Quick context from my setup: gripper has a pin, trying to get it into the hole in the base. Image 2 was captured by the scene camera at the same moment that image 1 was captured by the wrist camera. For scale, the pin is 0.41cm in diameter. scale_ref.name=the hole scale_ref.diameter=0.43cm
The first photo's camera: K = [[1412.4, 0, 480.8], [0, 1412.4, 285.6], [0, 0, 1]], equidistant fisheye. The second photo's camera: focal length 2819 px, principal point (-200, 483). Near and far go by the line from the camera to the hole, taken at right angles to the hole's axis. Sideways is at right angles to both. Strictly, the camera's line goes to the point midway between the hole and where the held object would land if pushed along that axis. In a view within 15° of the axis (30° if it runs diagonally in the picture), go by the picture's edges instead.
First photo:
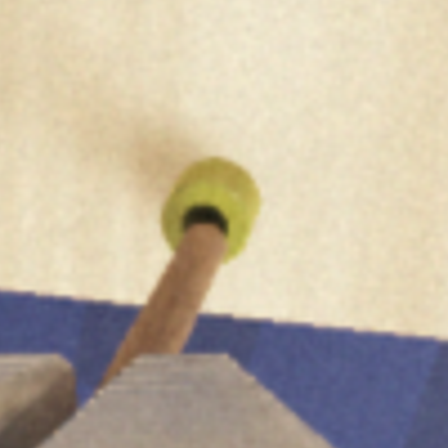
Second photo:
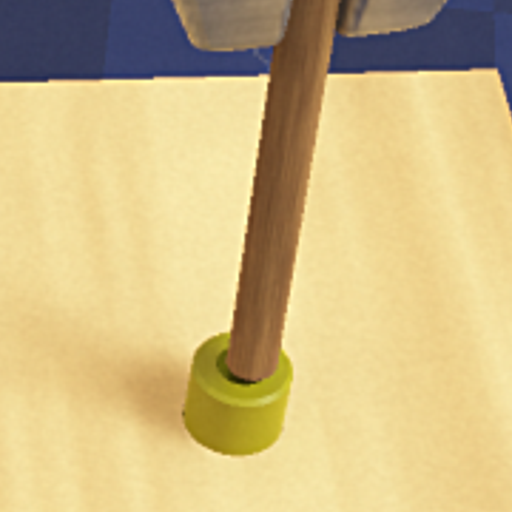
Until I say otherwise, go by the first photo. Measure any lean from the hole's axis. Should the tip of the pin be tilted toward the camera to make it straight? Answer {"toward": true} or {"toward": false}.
{"toward": true}
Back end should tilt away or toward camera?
away
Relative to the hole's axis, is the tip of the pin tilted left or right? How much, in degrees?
Right, 1°
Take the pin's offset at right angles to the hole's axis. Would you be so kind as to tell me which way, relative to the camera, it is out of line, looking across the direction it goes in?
Away from the camera
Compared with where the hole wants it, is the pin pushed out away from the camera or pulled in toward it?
Pushed out
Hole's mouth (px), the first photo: (204, 225)
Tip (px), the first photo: (204, 245)
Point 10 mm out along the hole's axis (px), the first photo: (184, 270)
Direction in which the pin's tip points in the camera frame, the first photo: [0.00, -0.37, 0.93]
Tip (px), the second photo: (252, 362)
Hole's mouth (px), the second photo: (243, 365)
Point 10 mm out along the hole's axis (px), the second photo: (259, 279)
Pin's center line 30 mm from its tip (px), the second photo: (298, 71)
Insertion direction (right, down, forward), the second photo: [-0.01, 0.64, 0.77]
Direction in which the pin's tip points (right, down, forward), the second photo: [0.01, 0.66, 0.75]
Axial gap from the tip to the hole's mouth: 2 mm
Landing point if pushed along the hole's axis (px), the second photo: (249, 375)
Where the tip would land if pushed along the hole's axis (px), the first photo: (207, 238)
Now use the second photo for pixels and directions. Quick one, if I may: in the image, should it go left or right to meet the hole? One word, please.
left
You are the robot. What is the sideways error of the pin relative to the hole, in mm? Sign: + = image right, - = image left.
+1 mm
